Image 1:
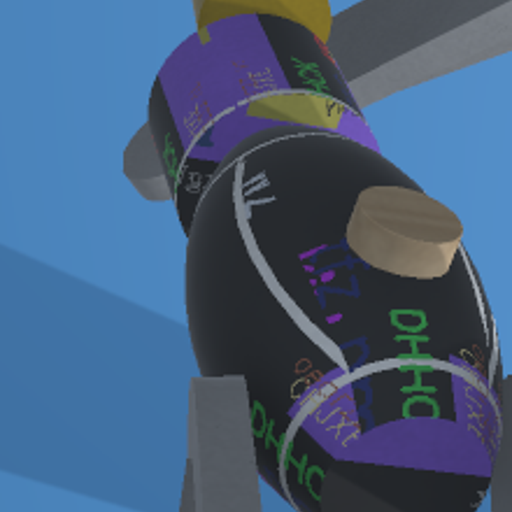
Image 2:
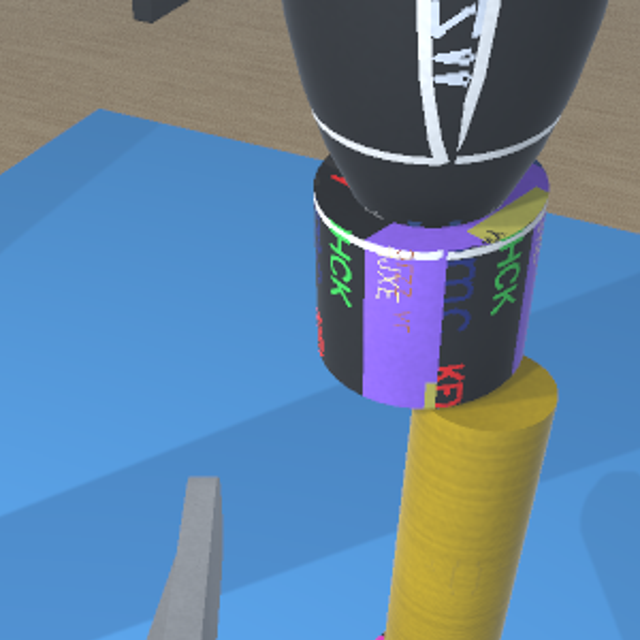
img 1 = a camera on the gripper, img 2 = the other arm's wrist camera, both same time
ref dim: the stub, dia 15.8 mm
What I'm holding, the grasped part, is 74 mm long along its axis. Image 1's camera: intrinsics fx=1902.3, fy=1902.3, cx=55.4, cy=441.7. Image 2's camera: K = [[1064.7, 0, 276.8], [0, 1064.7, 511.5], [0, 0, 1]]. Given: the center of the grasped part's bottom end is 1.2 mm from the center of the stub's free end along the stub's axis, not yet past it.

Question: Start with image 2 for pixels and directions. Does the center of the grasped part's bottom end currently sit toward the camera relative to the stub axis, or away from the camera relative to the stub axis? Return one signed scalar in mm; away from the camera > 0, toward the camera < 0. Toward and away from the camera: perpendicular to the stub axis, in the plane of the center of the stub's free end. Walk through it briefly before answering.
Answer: Image 2: leading end at (419, 340), stub at (486, 386)
Image 1: leading end at (244, 103), stub at (264, 24)
Let g be the gap along the axis, d the offset away from image 2's camera, and s the offset to the right in image 2
s ≈ -8.2 mm
In image 2 it looks 4.1 mm out along the axis: 0.81 g + 0.59 d + 0.02 s = 4.1
In image 1 it looks -4.6 mm across the axis (right is positive): -0.99 d - 0.11 s = -4.6
Solving: g = 1.2 mm, d = 5.6 mm
So: 5.6
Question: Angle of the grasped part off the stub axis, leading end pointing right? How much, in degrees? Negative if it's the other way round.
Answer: 2
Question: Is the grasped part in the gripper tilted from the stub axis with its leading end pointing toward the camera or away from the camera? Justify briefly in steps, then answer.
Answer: Leading end at (419, 340)
30 mm back along its center line: (435, 93)
If it were straight, that would be at (450, 81)
The difference has a component of 11.7 px toward the camera
At about 4.28 px/mm, that's 11.7 / 4.28 = 2.7 mm
Its tail end leans asin(2.7 / 30) = 5° that way, so its leading end points away from the camera
So: Away
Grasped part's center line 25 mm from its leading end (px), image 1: (288, 209)
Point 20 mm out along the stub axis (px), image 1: (284, 104)
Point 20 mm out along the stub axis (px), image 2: (515, 224)
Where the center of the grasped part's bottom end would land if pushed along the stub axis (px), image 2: (418, 349)
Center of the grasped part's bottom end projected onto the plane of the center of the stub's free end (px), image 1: (243, 98)
